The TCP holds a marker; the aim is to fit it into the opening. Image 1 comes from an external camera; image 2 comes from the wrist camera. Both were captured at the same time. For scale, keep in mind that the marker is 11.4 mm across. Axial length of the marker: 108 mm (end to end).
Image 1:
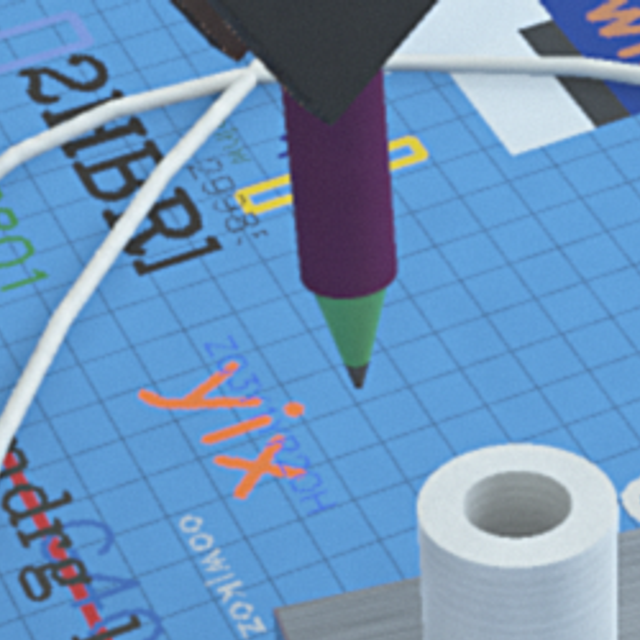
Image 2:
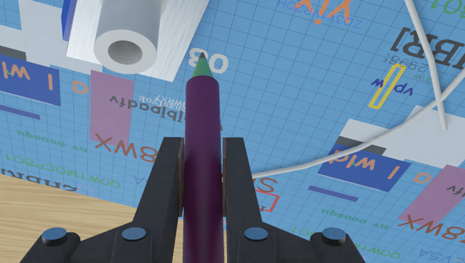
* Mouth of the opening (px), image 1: [517, 504]
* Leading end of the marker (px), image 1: [358, 386]
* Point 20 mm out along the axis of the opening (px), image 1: [514, 358]
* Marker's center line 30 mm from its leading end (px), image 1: [339, 165]
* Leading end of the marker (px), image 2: [202, 53]
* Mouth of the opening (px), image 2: [125, 52]
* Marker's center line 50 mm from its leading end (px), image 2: [203, 171]
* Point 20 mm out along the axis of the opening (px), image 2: [119, 95]
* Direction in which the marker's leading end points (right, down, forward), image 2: [-0.04, -0.80, 0.60]
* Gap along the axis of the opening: 1.9 mm
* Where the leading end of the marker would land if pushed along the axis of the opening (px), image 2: [202, 49]
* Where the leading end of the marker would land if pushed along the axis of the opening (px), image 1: [359, 399]
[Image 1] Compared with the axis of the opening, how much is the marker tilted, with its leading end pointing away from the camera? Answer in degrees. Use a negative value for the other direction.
-1
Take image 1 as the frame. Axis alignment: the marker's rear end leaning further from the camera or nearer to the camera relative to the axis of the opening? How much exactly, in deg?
Further, 1°
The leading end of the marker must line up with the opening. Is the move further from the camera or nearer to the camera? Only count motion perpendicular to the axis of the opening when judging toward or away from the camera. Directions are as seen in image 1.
Nearer
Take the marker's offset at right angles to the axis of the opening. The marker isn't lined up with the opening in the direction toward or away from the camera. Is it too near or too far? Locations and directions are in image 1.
Too far
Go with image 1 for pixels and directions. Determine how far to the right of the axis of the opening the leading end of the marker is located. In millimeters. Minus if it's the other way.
-17.7
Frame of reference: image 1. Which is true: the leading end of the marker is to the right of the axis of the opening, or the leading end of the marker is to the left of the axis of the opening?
Left
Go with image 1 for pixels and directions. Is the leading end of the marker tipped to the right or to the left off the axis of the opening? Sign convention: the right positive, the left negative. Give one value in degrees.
1
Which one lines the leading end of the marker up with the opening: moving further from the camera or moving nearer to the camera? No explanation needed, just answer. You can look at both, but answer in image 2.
Further
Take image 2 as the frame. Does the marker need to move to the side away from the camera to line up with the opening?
Yes
